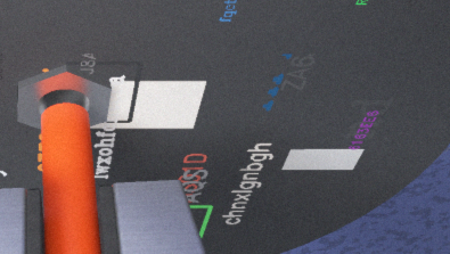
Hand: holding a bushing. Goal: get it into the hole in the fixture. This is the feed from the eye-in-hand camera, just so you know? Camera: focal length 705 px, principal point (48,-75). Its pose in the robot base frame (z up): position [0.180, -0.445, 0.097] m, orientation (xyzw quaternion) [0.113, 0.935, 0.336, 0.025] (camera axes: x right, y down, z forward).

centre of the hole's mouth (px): (63,105)
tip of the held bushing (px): (65,117)
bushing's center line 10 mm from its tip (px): (68,178)
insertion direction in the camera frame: [-0.03, -0.63, 0.77]
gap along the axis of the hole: 1 mm
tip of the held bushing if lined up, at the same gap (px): (64,113)
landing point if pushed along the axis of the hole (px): (64,110)

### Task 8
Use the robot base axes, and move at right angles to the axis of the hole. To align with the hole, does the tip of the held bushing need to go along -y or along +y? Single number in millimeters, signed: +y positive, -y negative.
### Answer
-1

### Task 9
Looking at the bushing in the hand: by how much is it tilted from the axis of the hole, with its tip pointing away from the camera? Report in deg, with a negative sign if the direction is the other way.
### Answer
0

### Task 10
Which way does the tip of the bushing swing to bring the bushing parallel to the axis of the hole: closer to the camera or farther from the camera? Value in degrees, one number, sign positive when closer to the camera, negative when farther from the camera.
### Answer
0

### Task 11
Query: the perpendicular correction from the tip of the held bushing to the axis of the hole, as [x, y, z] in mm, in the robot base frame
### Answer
[-0.1, -1.1, 0.0]

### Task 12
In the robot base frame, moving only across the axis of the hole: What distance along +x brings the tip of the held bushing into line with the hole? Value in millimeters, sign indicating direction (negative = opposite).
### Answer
0

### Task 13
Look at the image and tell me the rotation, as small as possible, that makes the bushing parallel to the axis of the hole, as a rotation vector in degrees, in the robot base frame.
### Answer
[0, 0, 0]

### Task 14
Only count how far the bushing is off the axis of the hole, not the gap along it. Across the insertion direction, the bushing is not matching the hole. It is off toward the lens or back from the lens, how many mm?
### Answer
Back from the lens, 1 mm.
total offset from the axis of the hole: 1 mm
